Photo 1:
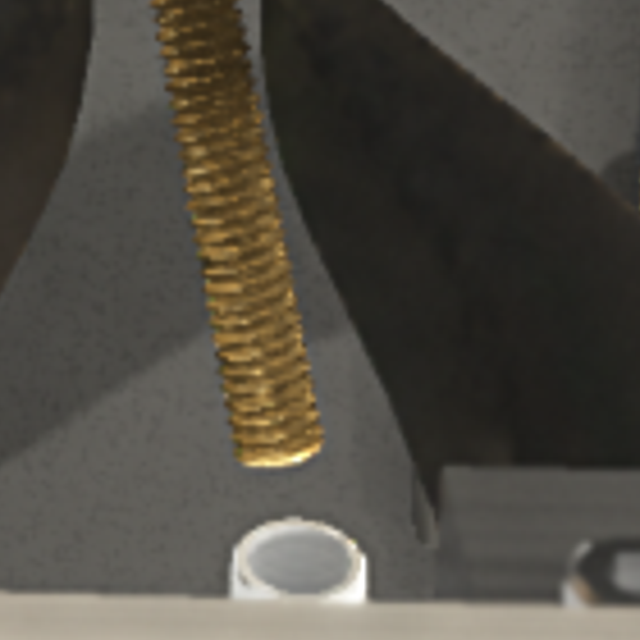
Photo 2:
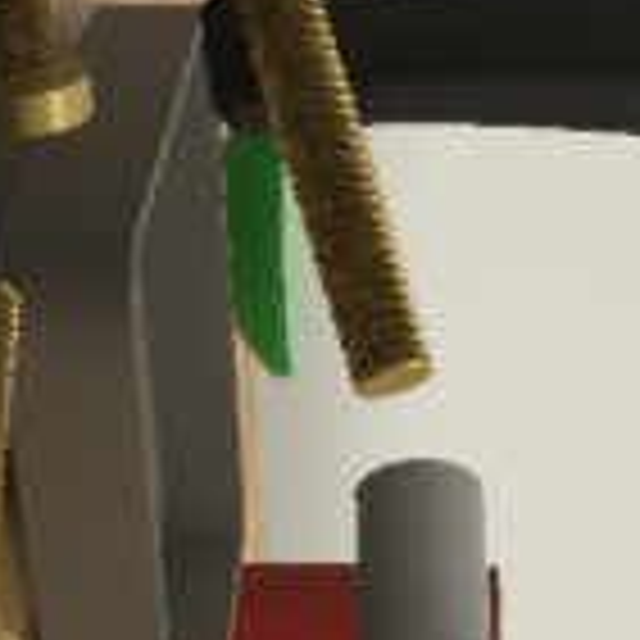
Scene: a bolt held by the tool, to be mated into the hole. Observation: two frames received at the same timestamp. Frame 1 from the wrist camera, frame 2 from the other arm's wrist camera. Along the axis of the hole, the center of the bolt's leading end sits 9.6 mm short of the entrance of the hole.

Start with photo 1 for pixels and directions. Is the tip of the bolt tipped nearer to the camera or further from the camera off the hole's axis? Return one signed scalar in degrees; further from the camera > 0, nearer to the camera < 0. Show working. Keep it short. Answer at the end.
If it were straight, the bolt would be seen about 54° from end-on
It's seen about 70° from end-on
Its back end leans 70 - 54 = 16° further from the camera, so its tip points nearer to the camera
So: -16
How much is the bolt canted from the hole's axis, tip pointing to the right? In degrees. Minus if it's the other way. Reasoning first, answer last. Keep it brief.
Tip at [279, 450]
30 mm back along its center line: [215, 106]
If it were straight, that would be at [294, 132]
The difference has a component of 82.9 px to the left
At about 12.29 px/mm, that's 82.9 / 12.29 = 6.7 mm
Its back end leans asin(6.7 / 30) = 13° that way, so its tip points to the right
So: 13
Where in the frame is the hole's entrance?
[299, 559]
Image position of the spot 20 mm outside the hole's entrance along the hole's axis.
[309, 359]
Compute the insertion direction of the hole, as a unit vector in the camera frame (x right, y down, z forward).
[-0.02, 0.93, 0.36]
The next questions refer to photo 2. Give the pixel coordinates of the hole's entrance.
[419, 488]
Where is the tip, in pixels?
[395, 382]
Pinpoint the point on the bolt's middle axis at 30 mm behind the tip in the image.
[302, 78]
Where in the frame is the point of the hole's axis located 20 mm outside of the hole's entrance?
[413, 296]
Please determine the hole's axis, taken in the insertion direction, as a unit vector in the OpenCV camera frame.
[0.03, 0.93, -0.35]
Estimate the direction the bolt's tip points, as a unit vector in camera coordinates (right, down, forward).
[0.28, 0.95, -0.12]
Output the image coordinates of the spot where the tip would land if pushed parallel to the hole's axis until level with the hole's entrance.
[398, 477]
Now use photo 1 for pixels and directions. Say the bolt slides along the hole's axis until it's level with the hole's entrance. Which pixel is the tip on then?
[275, 543]
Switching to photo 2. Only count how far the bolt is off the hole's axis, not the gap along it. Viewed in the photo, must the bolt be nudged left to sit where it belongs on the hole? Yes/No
No
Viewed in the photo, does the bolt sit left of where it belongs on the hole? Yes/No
Yes
